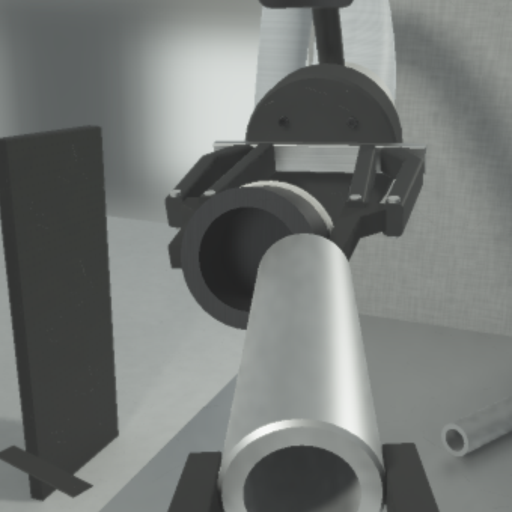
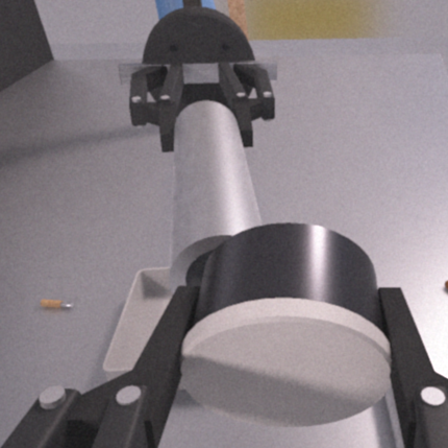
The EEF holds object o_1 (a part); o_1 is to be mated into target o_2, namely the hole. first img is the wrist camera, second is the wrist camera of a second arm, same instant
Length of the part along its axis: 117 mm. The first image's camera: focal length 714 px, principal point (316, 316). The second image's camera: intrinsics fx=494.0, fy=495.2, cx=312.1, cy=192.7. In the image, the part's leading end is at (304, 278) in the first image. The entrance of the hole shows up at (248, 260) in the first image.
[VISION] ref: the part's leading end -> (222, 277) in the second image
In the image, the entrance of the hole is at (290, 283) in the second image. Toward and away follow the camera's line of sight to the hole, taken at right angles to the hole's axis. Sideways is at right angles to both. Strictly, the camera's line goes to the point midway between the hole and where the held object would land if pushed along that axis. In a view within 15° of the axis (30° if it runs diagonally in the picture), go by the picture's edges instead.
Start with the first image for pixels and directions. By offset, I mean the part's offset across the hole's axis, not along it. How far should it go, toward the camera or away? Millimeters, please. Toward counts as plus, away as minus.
-16 mm
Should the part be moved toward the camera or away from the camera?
away from the camera
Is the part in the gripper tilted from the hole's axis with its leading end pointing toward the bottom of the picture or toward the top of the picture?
up
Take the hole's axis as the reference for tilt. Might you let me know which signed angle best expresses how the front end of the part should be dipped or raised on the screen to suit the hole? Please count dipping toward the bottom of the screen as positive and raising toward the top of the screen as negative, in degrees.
+15.8°
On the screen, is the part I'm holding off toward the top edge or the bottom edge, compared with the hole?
bottom
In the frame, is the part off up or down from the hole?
down
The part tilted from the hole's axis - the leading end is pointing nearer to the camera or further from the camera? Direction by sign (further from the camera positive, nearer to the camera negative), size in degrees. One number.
5.8
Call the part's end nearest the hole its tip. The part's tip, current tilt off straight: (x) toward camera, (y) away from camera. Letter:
y
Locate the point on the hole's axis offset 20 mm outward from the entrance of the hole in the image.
(230, 267)
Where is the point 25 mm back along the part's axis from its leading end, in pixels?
(304, 306)
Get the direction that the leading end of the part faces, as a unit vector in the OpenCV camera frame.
[-0.01, -0.39, 0.92]
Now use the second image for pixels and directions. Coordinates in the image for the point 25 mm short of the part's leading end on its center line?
(217, 231)
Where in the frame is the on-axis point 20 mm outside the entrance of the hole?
(292, 233)
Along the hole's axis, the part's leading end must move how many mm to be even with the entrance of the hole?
6 mm
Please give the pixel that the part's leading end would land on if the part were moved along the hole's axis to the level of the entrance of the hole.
(219, 292)
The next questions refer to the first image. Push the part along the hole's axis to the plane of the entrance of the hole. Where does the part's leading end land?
(308, 276)
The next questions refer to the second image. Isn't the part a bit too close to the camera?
No
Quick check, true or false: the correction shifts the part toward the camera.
True
